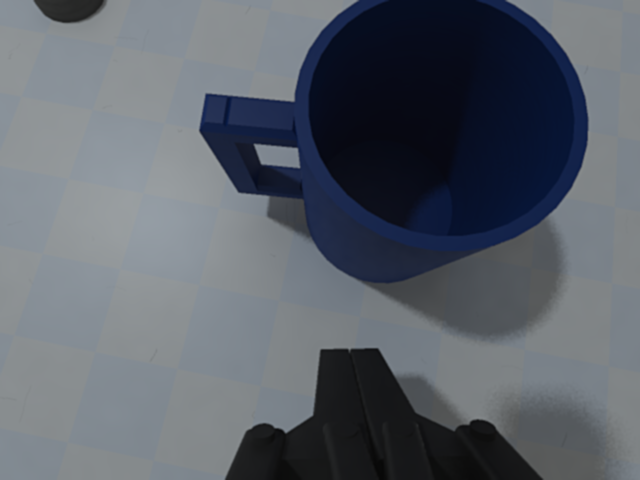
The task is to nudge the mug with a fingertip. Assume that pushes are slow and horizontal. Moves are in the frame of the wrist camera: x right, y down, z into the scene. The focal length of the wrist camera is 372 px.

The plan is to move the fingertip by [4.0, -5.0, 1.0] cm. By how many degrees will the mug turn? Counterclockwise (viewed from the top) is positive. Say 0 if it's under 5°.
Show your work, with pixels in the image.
The push goes from [349, 384] to [466, 225].
In the image, it goes mostly up.
The center of mass is at [381, 177]. Projected to the push's height, it's at [387, 164].
The push's line passes right of the center of mass.
Pushing up, right of the center of mass, turns it counterclockwise.
Answer: 32
